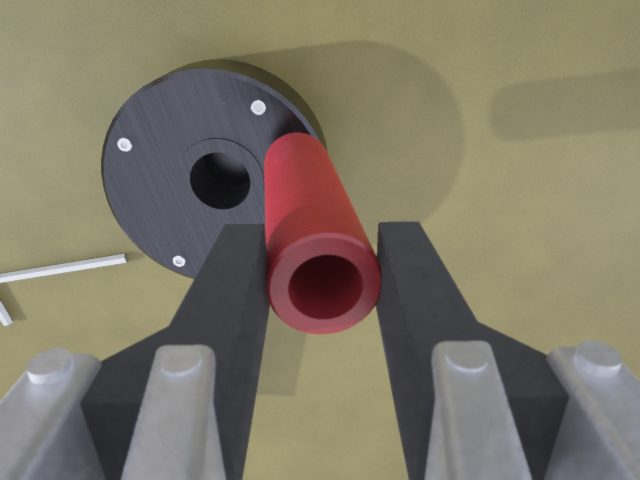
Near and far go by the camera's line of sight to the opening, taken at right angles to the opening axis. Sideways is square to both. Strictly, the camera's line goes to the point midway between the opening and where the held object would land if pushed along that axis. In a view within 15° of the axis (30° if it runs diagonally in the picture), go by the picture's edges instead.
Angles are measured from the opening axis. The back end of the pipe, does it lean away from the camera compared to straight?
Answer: No

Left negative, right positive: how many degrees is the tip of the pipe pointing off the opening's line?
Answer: -5.0°

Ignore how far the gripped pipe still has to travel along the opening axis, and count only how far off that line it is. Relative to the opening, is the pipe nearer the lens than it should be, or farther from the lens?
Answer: Nearer

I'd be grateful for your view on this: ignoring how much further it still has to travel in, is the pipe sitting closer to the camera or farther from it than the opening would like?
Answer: closer

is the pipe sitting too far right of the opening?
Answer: yes

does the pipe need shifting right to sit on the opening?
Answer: no
